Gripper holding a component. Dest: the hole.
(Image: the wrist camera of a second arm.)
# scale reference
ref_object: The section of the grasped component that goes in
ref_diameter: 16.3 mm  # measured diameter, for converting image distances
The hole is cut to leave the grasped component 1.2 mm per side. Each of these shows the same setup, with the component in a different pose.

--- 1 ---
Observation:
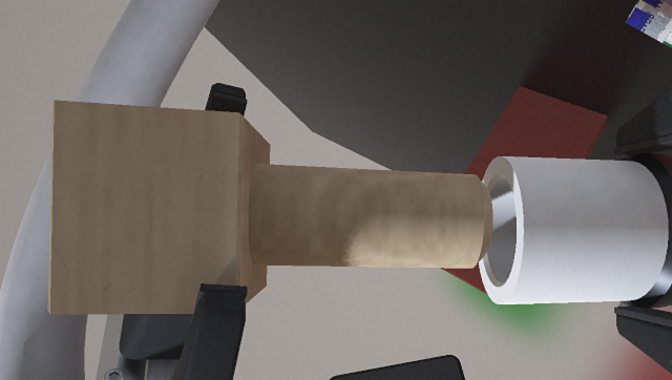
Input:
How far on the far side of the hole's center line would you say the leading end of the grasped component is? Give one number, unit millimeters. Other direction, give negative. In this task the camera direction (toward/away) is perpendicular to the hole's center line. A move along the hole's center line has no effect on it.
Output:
-1
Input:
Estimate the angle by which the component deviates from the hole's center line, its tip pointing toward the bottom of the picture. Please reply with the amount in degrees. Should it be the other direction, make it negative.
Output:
1
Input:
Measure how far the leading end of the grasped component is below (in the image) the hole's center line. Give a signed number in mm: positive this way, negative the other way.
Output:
-1

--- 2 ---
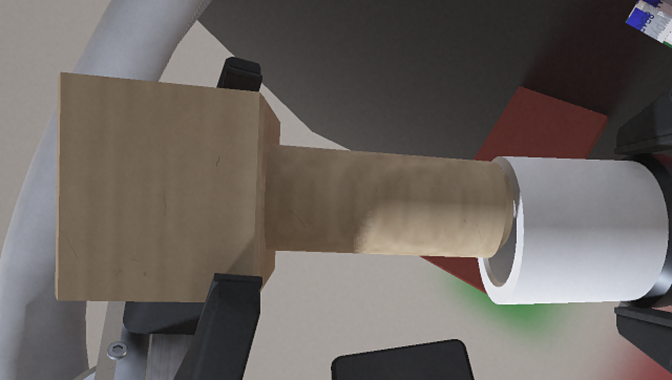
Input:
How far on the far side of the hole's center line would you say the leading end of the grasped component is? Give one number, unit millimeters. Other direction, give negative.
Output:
-4
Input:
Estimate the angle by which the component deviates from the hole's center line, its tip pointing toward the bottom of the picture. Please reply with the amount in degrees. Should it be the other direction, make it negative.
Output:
2
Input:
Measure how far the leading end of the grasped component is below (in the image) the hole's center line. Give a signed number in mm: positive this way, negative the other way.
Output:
-3

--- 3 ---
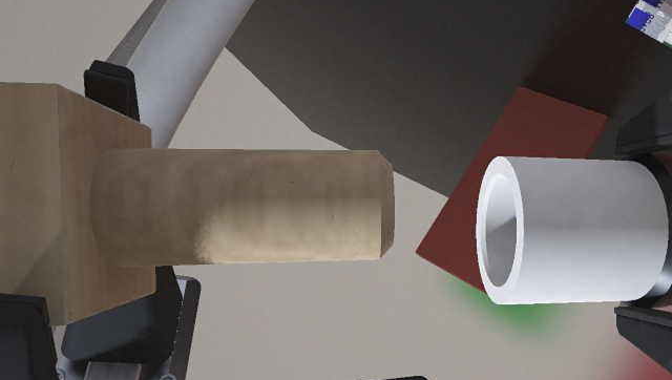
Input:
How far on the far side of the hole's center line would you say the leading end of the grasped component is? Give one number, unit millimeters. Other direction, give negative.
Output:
-10
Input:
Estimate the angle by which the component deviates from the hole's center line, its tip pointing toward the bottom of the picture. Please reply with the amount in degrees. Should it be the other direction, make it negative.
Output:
-1
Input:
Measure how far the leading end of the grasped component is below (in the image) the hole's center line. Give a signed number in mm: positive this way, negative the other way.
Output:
-4

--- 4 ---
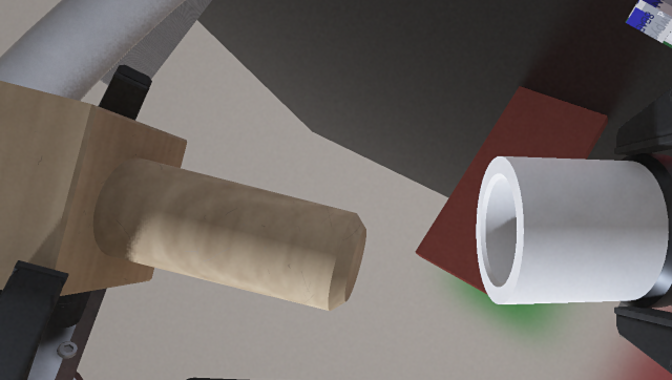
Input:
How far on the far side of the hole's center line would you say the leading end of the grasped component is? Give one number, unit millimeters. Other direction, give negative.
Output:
-2
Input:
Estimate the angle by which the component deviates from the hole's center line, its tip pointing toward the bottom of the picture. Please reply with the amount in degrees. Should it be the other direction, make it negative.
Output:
15
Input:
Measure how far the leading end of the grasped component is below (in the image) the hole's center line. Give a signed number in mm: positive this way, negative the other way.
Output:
6

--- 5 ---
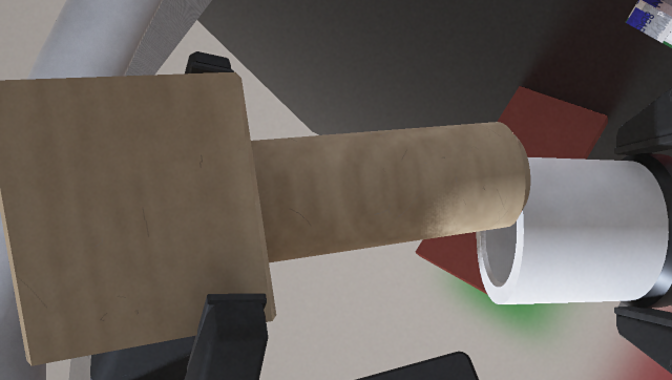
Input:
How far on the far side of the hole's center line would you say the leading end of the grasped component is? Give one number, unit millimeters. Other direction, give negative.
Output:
-10
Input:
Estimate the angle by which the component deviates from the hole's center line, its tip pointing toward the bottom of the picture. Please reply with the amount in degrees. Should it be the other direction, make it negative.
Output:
-8
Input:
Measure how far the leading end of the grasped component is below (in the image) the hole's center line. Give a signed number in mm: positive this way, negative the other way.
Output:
-9

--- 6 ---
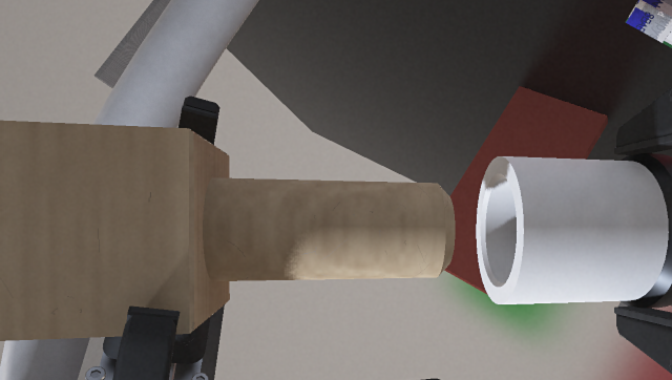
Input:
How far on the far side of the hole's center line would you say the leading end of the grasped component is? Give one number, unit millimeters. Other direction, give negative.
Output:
0
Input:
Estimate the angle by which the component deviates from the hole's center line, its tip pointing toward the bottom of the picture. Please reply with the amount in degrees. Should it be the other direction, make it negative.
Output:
0
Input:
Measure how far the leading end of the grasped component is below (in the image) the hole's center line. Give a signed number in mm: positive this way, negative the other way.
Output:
0

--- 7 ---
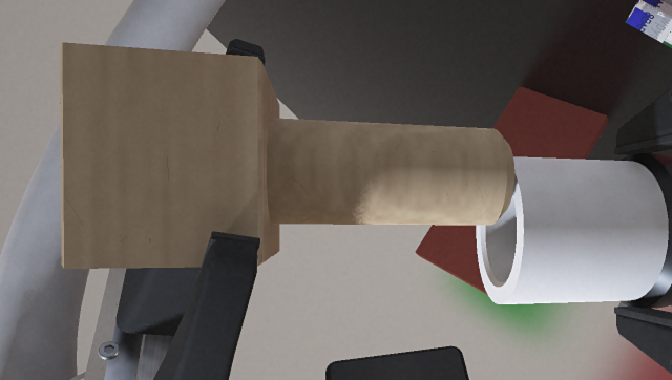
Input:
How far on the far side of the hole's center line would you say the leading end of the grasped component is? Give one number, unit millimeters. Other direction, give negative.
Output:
-3
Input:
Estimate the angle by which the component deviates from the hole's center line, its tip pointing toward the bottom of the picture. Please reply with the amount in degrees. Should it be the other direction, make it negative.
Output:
0
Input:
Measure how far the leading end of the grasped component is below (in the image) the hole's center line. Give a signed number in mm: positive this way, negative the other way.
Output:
-9

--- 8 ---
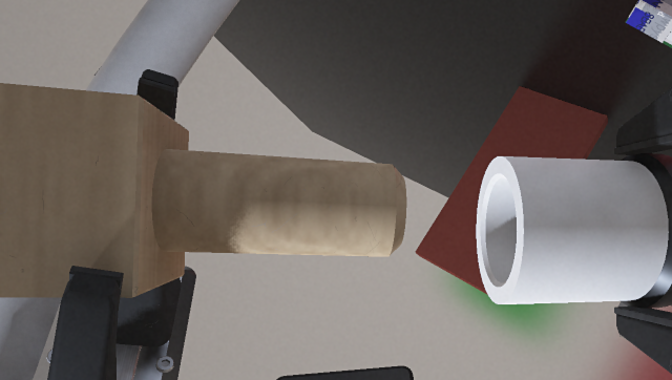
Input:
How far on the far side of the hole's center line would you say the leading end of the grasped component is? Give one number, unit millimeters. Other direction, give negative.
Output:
4
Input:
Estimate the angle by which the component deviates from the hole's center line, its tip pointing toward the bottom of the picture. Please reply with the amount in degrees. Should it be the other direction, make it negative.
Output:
2
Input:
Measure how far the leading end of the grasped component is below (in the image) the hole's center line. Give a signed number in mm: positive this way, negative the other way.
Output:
-3
